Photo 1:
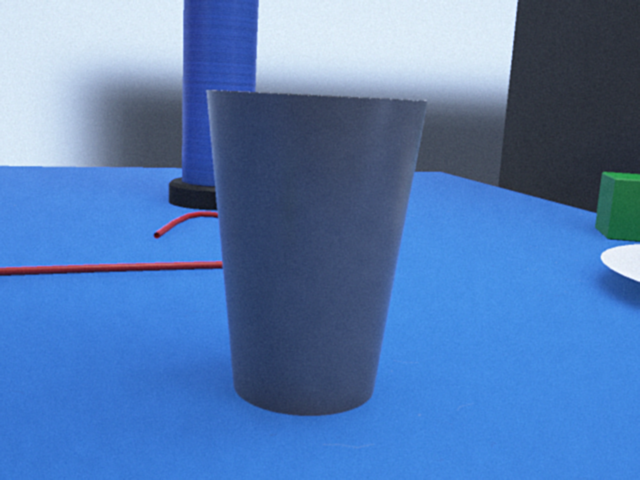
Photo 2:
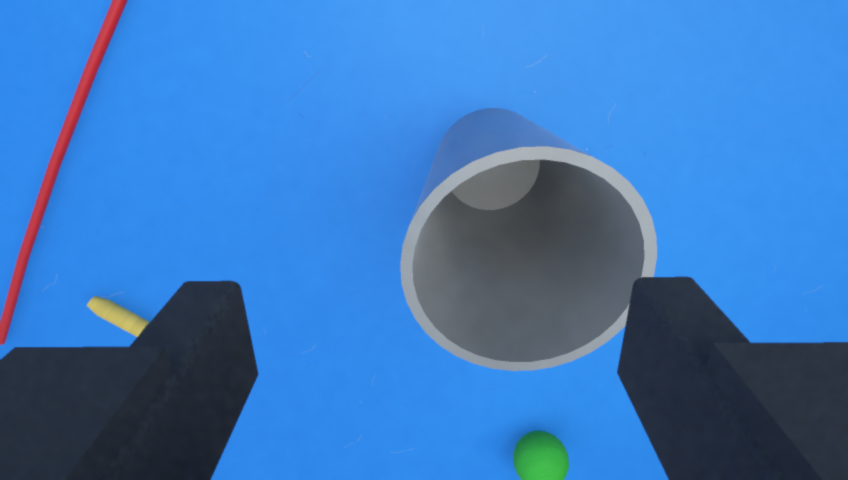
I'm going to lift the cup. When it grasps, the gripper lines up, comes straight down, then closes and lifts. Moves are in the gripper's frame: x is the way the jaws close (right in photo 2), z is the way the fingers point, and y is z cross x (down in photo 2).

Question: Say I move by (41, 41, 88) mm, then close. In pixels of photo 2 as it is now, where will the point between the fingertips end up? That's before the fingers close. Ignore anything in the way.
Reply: (541, 280)

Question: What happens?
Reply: A finger hits the cup on the way in.

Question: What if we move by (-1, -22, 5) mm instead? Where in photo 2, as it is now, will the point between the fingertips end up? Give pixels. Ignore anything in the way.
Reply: (431, 217)

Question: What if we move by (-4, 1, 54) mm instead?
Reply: (422, 223)
